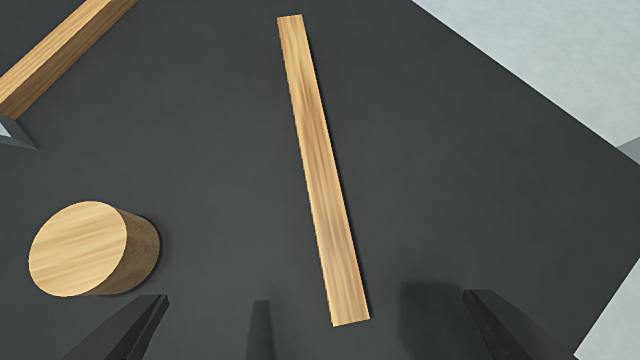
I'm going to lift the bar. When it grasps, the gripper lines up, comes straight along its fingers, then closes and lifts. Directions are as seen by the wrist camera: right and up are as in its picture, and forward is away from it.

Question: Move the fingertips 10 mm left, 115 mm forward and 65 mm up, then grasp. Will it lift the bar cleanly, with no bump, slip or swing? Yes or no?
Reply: Yes
